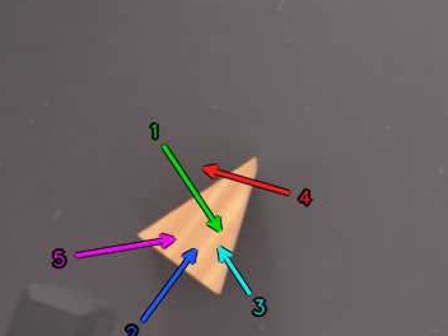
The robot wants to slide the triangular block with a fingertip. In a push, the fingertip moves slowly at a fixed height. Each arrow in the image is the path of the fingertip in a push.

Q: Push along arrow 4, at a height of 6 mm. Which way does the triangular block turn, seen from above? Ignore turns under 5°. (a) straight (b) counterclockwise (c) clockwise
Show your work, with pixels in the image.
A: The push goes from [287, 192] to [205, 168].
In the image, it goes mostly left.
The center of mass is at [206, 231].
The push's line passes above the center of mass.
Pushing left, above the center of mass, turns it counterclockwise.
Answer: b
